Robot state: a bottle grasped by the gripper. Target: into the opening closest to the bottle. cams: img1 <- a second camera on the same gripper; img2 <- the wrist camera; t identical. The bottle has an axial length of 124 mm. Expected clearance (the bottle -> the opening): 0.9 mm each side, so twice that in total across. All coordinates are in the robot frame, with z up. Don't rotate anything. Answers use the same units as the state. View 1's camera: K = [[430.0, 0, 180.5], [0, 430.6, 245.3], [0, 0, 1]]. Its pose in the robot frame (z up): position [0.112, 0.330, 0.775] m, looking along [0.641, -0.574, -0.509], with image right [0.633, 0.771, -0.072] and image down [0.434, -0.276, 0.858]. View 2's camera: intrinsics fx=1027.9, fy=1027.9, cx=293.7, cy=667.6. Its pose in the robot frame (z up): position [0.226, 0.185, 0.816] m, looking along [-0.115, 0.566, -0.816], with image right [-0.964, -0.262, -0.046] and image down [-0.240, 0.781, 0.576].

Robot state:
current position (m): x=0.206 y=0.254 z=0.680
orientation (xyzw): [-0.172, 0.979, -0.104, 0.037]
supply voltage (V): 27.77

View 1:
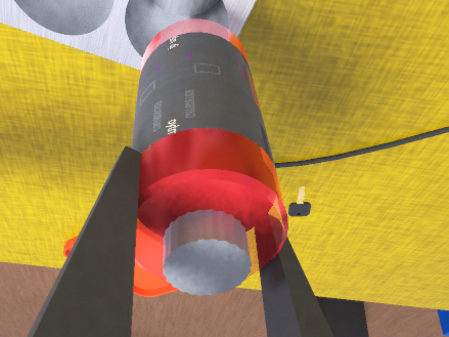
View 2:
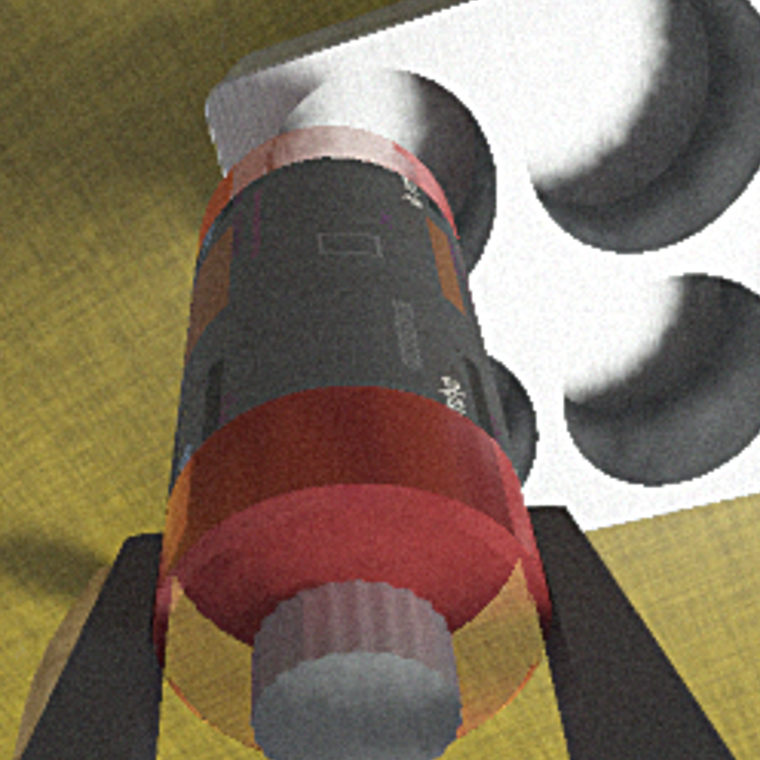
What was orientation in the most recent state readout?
[-0.172, 0.979, -0.104, 0.037]
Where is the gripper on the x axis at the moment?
0.206
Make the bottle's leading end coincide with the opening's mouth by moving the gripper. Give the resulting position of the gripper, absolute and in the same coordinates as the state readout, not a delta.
x=0.196 y=0.247 z=0.647
